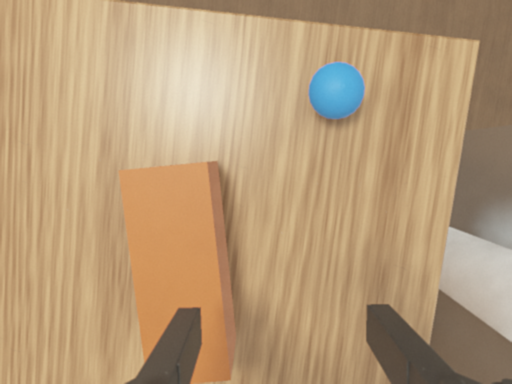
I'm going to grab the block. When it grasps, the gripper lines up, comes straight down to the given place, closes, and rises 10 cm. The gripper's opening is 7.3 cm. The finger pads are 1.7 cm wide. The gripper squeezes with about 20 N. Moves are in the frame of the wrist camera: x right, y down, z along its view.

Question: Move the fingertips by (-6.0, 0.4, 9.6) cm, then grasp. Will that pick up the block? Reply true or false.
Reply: true

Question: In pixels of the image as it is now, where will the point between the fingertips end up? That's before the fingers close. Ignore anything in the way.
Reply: (188, 280)
